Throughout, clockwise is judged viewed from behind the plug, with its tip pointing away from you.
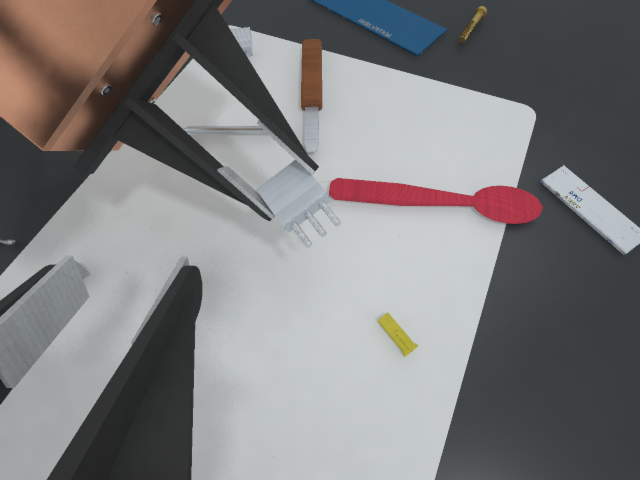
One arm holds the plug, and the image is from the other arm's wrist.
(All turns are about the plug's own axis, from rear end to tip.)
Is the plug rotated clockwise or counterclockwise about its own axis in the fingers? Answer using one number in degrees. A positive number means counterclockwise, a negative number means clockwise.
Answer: 14
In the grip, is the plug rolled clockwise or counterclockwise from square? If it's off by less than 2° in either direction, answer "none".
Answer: Counterclockwise
